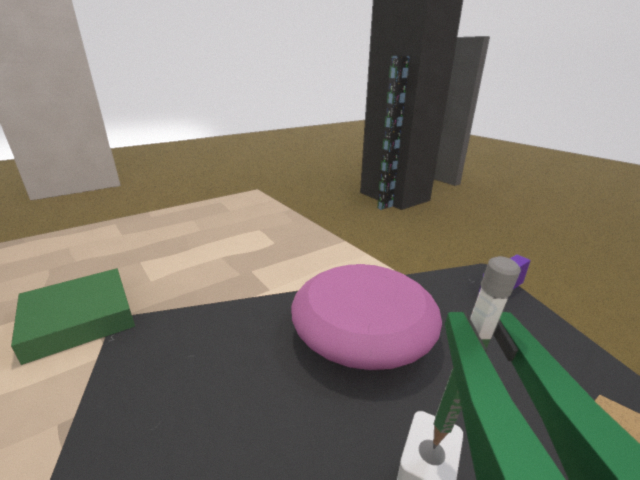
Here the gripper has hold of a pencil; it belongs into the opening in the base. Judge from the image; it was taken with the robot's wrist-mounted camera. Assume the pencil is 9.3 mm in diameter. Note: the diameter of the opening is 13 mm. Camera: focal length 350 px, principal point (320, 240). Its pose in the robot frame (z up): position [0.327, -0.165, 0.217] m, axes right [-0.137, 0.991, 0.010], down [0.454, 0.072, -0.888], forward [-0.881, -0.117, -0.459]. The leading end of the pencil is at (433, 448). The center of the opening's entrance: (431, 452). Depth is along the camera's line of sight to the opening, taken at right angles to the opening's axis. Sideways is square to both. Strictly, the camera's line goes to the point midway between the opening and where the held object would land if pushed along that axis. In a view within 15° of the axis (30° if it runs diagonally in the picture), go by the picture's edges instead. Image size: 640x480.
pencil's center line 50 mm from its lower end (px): (458, 385)
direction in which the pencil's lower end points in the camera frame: [-0.02, 0.84, 0.54]
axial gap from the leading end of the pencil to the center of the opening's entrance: 2.9 mm
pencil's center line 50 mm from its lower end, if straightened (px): (452, 375)
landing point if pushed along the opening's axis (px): (432, 451)
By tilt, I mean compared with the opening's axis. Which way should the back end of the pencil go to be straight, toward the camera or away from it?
Away from the camera, by 5°.
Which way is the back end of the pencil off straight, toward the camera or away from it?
Toward the camera, by 5°.
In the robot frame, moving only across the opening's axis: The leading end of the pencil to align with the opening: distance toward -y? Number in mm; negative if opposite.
0.6
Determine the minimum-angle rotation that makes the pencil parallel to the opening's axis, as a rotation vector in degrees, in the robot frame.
[1, -5, 0]
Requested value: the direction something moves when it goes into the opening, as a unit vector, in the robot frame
[0.00, 0.00, -1.00]
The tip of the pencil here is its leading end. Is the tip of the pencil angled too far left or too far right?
Too far left
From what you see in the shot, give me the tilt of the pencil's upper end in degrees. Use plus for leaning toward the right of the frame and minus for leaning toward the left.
3°
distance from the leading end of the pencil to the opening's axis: 0.6 mm
